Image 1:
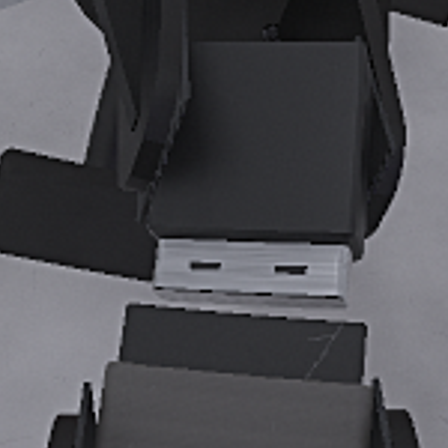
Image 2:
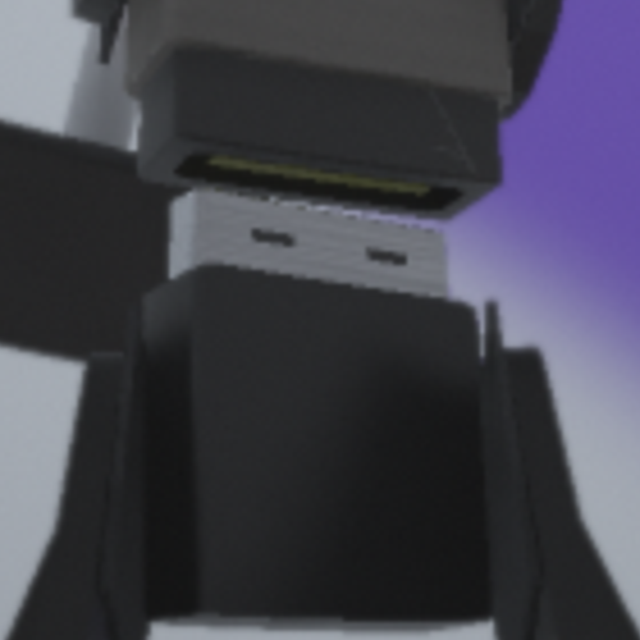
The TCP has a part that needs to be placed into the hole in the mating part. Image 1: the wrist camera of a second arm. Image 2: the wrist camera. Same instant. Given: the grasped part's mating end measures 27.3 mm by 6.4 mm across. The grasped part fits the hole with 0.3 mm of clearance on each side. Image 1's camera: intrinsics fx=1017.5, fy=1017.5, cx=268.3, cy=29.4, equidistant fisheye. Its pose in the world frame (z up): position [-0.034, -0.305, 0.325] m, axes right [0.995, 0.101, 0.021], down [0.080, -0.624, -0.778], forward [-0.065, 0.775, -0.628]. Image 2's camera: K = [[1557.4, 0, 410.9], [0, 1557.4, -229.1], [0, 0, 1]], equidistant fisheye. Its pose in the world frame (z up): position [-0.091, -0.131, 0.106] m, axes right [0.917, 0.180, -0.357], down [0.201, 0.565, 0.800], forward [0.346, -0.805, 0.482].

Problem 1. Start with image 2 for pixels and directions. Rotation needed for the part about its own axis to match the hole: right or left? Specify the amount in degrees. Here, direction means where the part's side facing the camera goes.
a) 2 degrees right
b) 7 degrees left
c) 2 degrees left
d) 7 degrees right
b
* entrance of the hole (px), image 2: (322, 184)
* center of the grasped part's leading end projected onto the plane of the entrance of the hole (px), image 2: (312, 192)
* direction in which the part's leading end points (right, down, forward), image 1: [-0.10, 0.86, -0.50]
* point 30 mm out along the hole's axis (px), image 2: (329, 502)
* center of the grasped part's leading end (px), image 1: (249, 300)

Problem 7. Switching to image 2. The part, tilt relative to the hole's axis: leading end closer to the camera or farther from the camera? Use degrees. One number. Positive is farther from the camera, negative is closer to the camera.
0
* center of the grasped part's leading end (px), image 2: (312, 220)
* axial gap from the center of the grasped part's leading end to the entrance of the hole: 3 mm
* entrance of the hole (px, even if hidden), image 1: (248, 323)

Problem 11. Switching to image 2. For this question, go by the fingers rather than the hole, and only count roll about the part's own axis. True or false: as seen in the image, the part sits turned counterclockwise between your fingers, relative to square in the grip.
False
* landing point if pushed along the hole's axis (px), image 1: (247, 319)
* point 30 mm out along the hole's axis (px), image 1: (270, 130)
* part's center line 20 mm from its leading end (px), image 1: (264, 168)
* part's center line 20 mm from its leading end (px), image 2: (317, 428)
